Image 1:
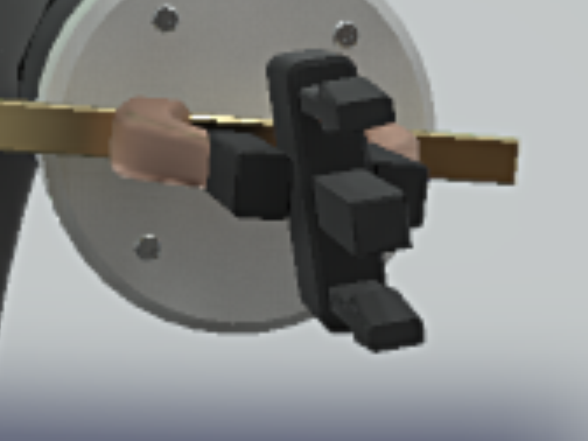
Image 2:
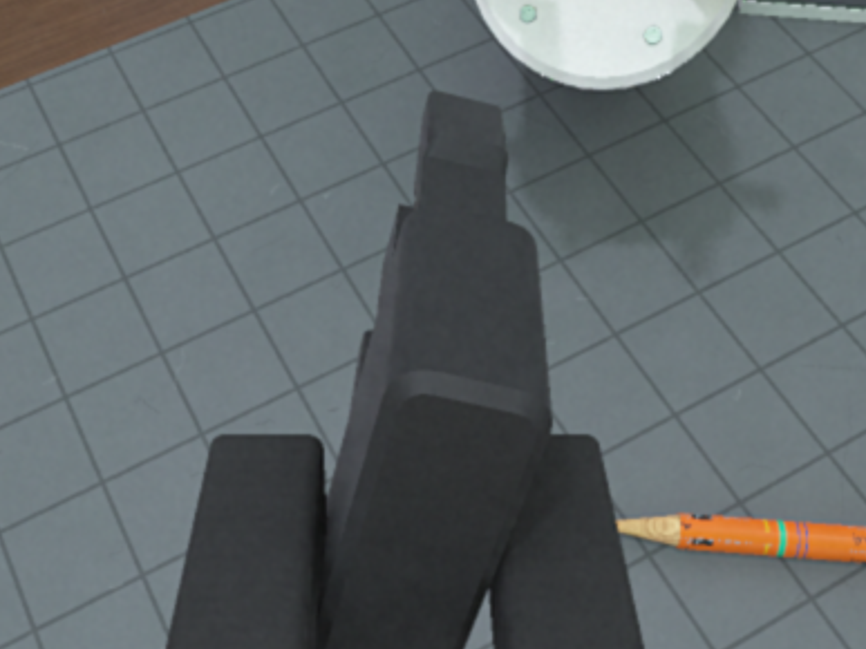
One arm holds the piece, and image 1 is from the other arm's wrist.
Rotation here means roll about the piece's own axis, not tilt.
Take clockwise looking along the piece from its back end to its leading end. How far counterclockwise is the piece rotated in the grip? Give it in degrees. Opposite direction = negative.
-14
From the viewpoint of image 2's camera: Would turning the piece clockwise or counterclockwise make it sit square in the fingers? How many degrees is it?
counterclockwise, 14 degrees
